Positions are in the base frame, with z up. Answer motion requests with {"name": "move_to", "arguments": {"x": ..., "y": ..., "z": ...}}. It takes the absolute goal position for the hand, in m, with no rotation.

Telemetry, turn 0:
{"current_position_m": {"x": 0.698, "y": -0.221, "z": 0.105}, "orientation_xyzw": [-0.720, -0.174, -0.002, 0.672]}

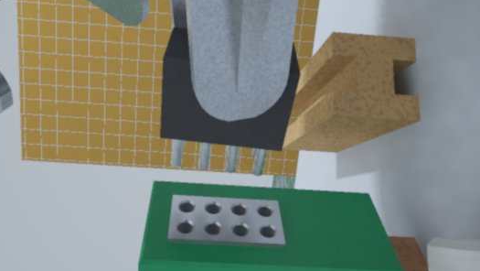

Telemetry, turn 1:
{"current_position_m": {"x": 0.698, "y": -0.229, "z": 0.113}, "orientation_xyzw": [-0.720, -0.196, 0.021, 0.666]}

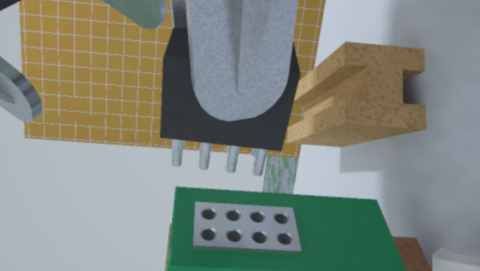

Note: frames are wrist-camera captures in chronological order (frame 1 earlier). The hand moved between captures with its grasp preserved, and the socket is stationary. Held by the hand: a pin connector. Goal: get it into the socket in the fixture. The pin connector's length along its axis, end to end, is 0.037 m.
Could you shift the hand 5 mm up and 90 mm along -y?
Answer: {"name": "move_to", "arguments": {"x": 0.698, "y": -0.319, "z": 0.118}}
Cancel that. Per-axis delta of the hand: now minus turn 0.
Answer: {"x": 0.000, "y": -0.008, "z": 0.008}
